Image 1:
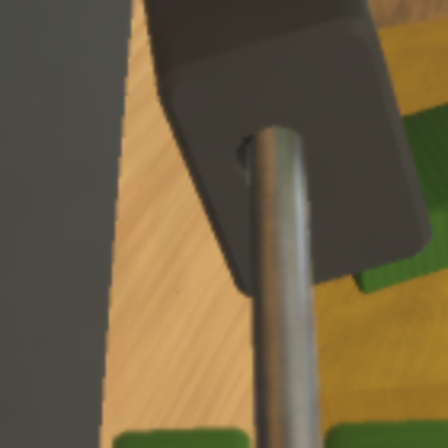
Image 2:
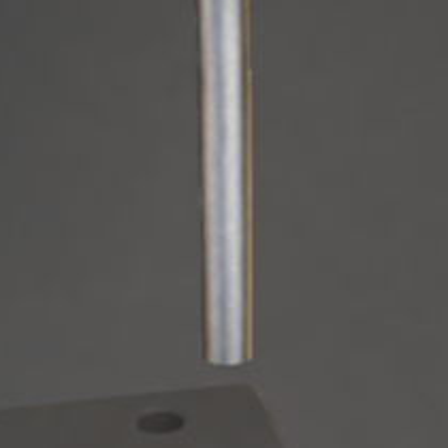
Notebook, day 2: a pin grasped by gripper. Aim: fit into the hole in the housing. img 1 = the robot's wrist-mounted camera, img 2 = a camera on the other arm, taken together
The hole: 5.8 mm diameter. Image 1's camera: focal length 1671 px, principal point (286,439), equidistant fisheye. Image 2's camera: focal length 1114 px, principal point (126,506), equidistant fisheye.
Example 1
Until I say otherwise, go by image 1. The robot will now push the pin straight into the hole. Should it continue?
Not yet. Tilt the pin's tail end 7 deg right, pivoting on its tip. Shift the pin 1.4 mm left and 7.8 mm away from the camera. Then guide it straight in.
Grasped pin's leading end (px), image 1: (276,148)
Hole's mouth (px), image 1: (264,156)
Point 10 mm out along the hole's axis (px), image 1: (278,220)
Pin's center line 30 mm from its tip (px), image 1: (285,378)
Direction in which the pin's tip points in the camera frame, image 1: [-0.03, -0.77, 0.64]
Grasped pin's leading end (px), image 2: (227,356)
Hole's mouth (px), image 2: (160,419)
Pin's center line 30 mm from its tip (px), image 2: (223,85)
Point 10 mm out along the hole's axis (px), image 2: (156,340)
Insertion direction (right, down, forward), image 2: [0.06, 0.84, 0.54]
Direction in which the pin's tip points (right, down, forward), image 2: [0.04, 0.90, 0.43]
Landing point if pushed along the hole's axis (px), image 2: (228,420)
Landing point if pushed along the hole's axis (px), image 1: (264,97)

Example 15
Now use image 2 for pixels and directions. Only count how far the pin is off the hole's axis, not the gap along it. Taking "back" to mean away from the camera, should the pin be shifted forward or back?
back

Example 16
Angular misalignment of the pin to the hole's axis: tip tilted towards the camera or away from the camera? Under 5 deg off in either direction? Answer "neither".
Towards

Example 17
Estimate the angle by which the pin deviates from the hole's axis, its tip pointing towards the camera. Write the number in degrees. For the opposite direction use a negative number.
7
